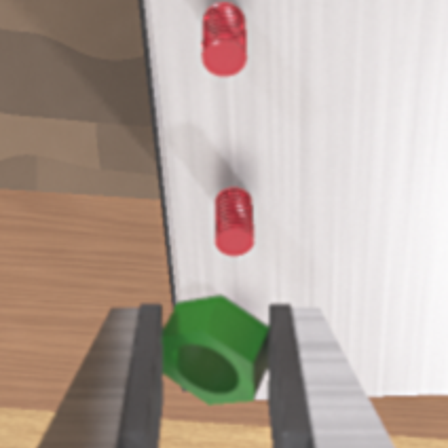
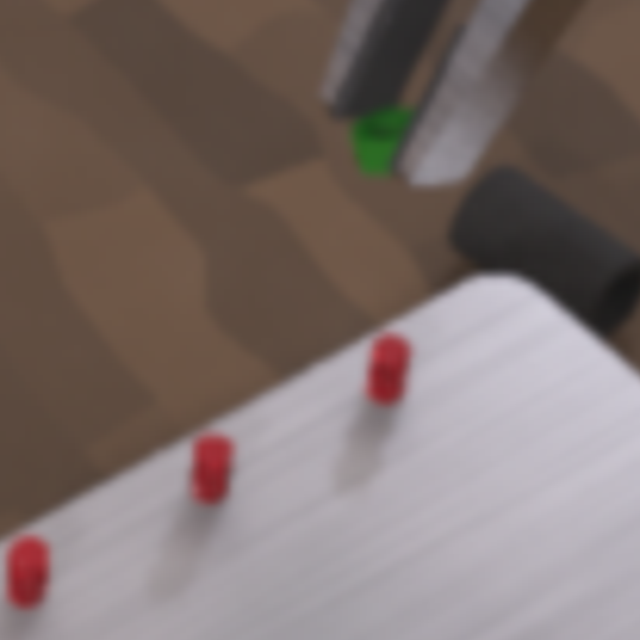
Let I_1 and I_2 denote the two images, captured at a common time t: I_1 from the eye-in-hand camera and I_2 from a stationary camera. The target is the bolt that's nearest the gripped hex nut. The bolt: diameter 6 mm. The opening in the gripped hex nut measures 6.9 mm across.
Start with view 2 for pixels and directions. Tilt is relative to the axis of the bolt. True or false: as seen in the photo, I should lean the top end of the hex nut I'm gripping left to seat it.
False
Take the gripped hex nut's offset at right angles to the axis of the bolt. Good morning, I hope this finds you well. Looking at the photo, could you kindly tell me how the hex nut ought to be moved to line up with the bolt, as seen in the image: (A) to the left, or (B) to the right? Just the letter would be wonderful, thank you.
B
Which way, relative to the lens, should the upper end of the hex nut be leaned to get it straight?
Toward the lens
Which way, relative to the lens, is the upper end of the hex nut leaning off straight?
Away from the lens
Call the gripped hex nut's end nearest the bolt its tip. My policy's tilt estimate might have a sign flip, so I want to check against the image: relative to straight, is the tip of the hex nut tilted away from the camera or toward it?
The tip is tilted toward the camera.
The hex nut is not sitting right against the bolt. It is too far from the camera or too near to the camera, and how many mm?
Too near to the camera, by 3 mm.
